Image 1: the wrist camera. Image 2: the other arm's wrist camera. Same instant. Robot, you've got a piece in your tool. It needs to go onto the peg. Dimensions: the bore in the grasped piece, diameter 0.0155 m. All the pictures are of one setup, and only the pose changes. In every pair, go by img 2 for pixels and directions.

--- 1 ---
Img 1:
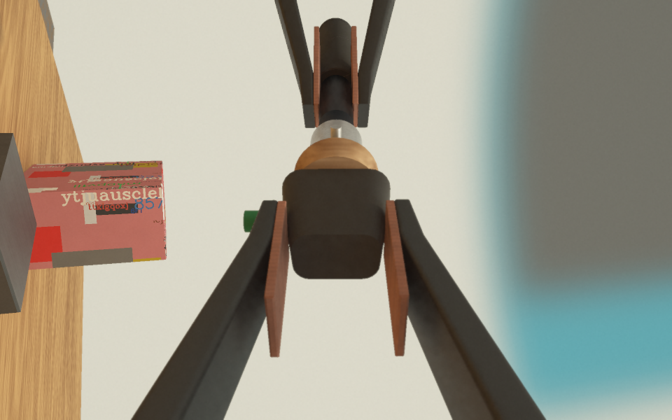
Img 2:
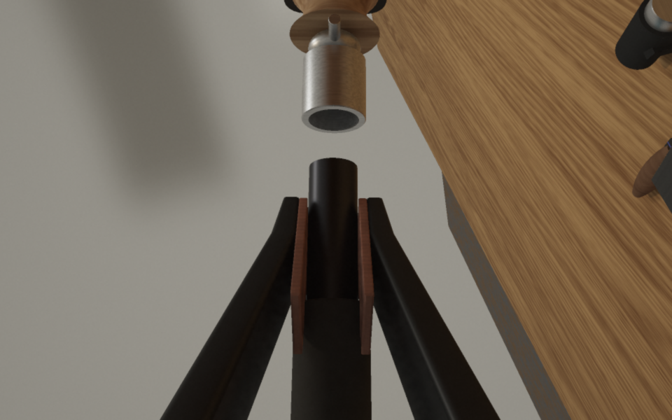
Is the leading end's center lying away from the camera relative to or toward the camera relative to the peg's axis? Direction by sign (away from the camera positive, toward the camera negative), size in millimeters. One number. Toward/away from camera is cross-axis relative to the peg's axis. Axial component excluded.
0.1
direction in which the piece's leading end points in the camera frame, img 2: [-0.01, 0.96, -0.29]

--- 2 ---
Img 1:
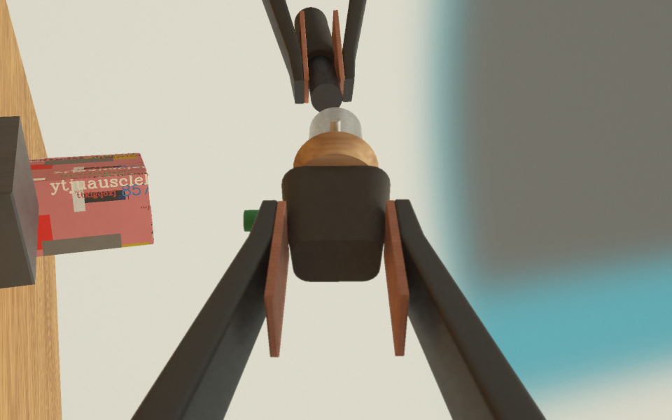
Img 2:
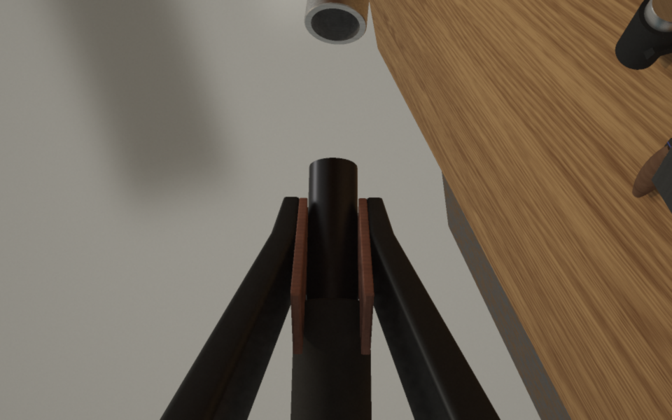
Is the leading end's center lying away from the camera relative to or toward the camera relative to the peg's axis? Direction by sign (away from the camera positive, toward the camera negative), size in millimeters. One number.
-5.2
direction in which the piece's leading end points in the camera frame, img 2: [-0.09, 0.92, -0.37]

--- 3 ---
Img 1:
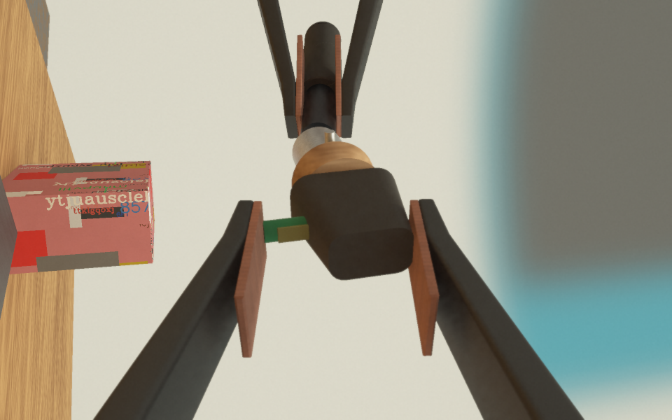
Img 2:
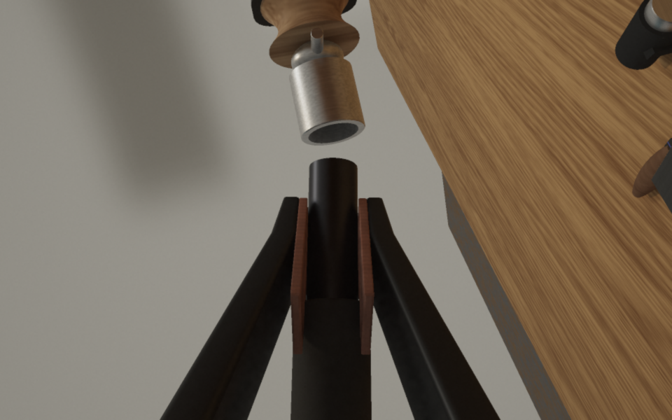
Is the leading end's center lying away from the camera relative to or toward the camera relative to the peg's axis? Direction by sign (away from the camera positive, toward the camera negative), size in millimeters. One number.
-0.3
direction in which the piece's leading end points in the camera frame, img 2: [0.20, 0.95, -0.22]
